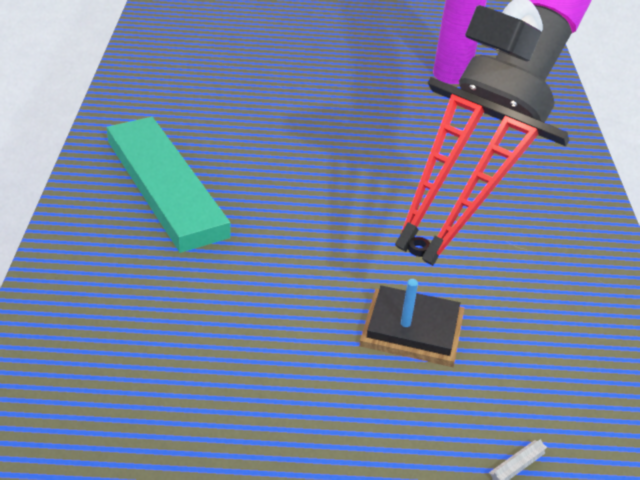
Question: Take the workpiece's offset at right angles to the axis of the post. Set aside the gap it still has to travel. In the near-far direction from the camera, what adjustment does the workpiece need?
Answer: Move it nearer the camera.
